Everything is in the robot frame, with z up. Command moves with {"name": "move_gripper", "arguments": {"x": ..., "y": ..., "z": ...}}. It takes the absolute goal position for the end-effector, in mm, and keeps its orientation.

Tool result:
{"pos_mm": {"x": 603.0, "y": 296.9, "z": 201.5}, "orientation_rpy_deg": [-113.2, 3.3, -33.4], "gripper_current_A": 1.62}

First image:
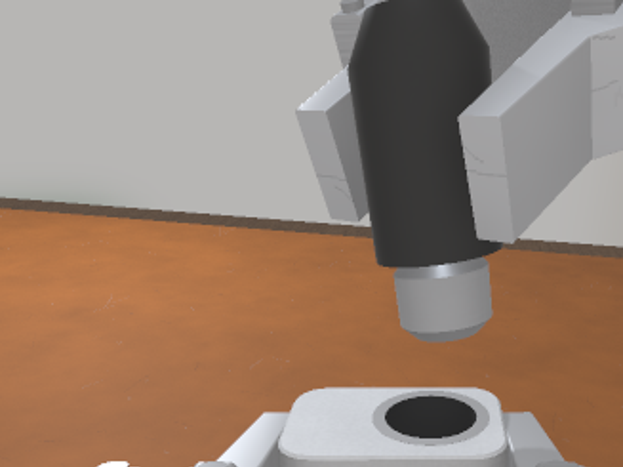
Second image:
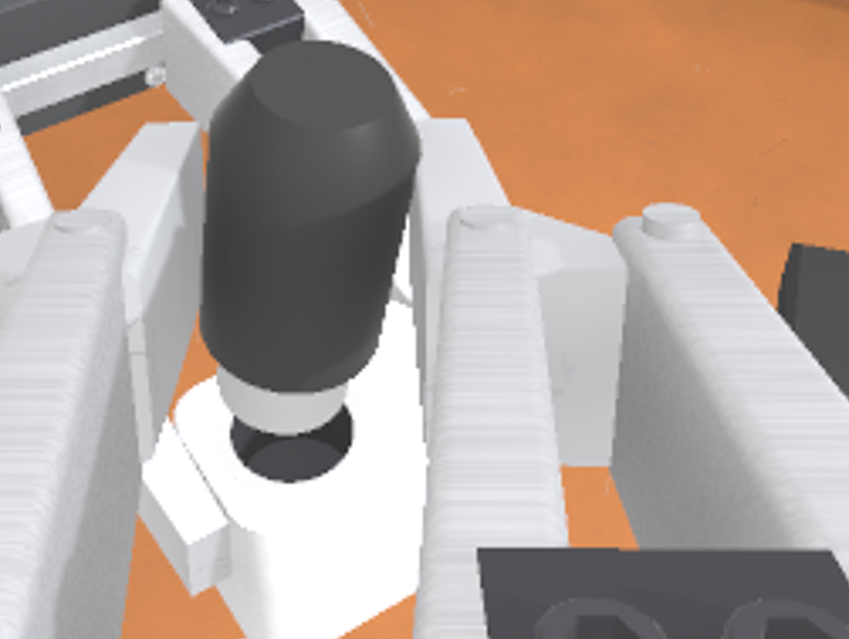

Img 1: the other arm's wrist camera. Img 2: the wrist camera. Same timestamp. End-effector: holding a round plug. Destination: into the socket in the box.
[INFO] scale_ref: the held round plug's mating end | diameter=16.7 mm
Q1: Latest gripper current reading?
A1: 1.62 A
